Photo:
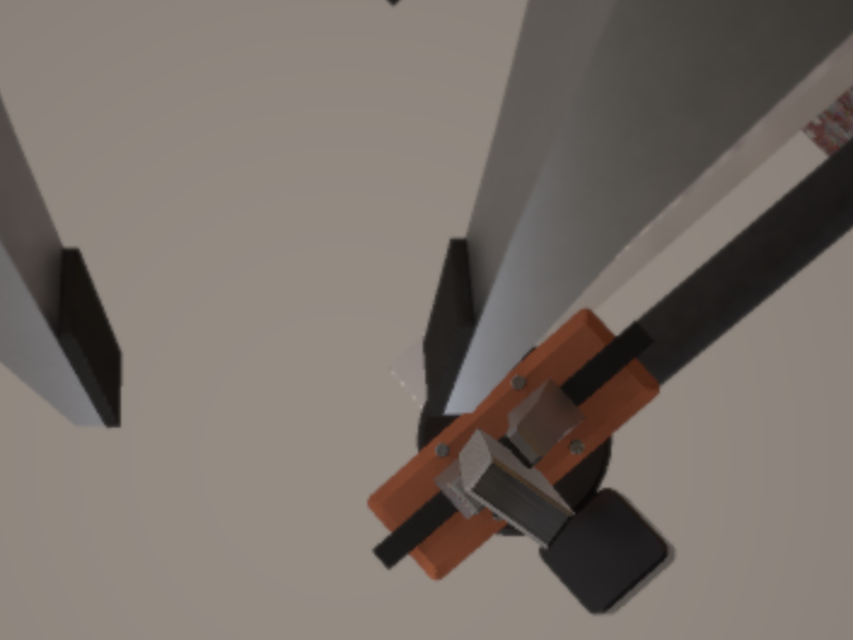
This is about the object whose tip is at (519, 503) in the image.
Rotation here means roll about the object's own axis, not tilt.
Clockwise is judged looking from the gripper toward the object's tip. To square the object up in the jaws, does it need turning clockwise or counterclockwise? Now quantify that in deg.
Counterclockwise, 12°
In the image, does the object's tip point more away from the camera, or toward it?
Toward
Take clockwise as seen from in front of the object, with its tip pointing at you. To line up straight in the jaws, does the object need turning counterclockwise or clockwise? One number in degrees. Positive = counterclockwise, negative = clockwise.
-12
